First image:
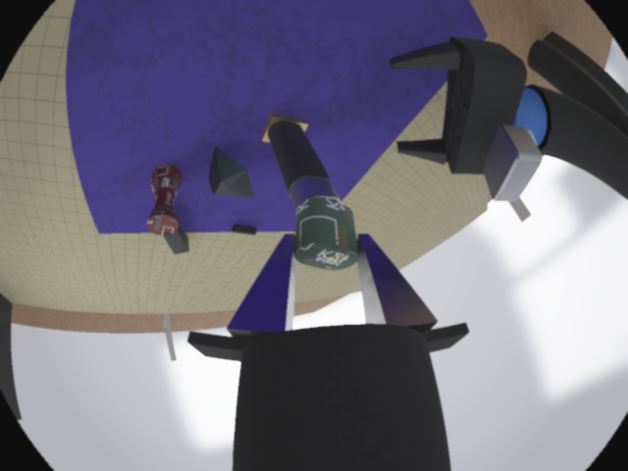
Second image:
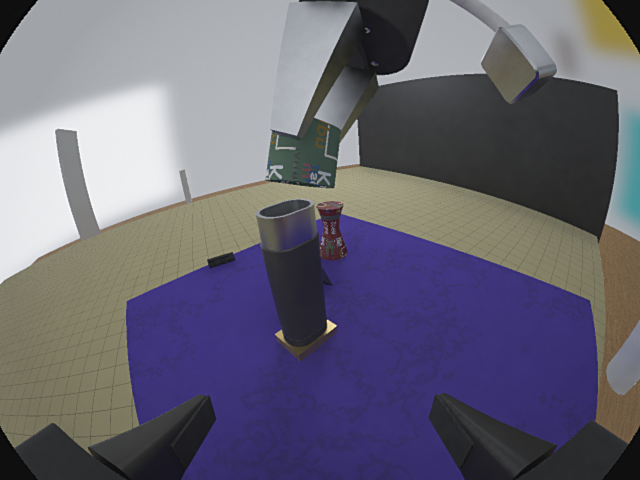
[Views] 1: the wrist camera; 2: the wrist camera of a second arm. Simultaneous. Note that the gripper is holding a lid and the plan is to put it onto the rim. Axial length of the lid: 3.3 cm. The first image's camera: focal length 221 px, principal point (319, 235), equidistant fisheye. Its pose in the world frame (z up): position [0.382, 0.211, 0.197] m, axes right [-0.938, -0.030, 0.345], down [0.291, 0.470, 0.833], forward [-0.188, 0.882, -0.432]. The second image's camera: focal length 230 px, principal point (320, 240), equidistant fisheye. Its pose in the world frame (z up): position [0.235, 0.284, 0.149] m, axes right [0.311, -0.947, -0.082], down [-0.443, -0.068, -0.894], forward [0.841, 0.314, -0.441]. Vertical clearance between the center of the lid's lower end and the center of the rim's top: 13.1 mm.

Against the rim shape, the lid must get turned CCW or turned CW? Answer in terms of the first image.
CCW
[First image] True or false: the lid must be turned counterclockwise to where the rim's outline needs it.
True
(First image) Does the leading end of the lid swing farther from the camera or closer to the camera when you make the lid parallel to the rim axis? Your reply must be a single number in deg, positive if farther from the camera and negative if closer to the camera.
-11
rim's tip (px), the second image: (285, 207)
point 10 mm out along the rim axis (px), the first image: (324, 218)
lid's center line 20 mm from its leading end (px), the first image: (326, 239)
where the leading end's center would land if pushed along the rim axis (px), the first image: (318, 199)
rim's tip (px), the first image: (319, 207)
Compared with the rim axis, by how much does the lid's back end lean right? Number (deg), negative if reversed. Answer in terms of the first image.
-17
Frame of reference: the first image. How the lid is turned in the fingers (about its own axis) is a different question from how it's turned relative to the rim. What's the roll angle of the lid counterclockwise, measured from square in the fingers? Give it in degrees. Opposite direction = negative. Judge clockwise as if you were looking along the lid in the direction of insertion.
-30
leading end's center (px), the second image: (300, 184)
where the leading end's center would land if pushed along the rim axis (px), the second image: (303, 207)
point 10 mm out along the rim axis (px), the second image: (282, 190)
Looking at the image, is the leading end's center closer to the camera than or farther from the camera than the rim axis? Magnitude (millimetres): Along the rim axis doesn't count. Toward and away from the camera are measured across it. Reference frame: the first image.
11 mm closer
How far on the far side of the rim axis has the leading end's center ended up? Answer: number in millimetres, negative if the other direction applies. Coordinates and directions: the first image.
-11
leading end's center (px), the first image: (325, 214)
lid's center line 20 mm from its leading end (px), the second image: (305, 148)
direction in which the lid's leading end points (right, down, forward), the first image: [-0.02, -0.83, 0.55]
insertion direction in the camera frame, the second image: [0.08, 0.89, 0.44]
